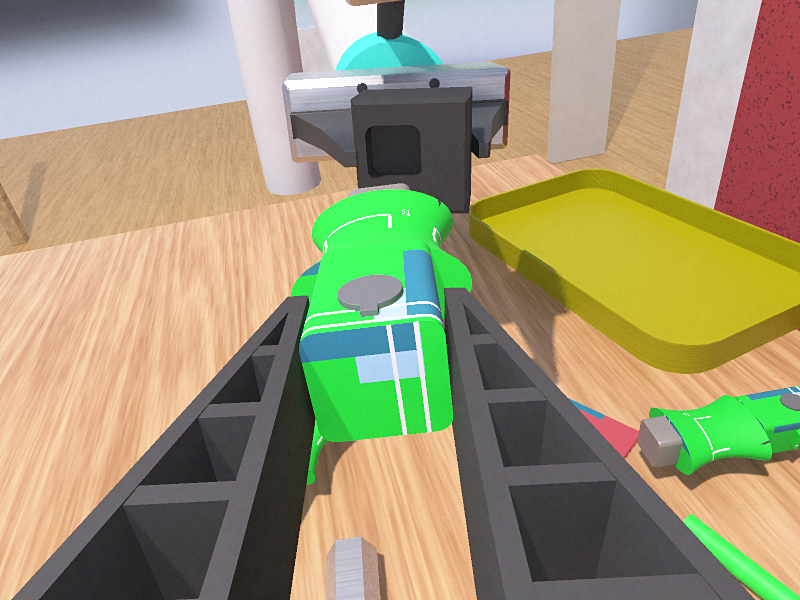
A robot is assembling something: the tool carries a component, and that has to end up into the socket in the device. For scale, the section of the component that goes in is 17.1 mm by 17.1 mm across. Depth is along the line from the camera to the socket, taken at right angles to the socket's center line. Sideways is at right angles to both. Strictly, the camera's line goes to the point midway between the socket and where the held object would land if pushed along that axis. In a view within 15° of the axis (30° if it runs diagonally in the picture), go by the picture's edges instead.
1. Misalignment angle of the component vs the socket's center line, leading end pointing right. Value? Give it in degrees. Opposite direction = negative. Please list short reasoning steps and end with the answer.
Leading end at (382, 215)
50 mm back along its center line: (380, 300)
If it were straight, that would be at (339, 301)
The difference has a component of 35.3 px right
At about 5.08 px/mm, that's 35.3 / 5.08 = 6.9 mm
Its back end leans asin(6.9 / 50) = 8° that way, so its leading end points left
Answer: -8
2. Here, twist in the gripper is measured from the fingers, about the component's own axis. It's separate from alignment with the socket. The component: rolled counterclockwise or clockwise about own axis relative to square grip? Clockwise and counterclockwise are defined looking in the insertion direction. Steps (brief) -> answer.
Across its leading end, its midline runs from (353, 219) to (411, 211)
Square in the fingers, that would run from (353, 216) to (411, 213)
So it's rolled about 4° counterclockwise
Answer: counterclockwise
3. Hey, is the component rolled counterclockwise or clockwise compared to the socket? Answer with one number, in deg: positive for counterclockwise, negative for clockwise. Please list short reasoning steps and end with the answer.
Across its leading end, its midline runs from (353, 219) to (411, 211)
Matched to the socket, that would run from (353, 216) to (411, 213)
So it's rolled about 4° counterclockwise
Answer: 4
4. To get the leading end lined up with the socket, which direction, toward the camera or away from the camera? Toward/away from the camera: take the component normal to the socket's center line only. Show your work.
Leading end at (382, 215), socket at (393, 153)
Gap along the axis ≈ 50.9 mm
Pushed straight in, it lands at (406, 166)
Its miss has a component of 4.3 px away from the camera
Scale that way ≈ 2.77 px/mm
Offset = 4.3 / 2.77 = 1.6 mm
Answer: toward
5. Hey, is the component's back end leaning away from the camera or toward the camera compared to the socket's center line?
toward
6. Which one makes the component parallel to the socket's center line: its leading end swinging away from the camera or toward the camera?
toward
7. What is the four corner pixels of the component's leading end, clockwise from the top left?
(348, 190), (408, 182), (414, 239), (357, 246)
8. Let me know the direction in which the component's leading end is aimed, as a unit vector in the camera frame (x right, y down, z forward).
[-0.02, -0.47, 0.88]
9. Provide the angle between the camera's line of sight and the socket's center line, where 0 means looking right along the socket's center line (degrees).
16
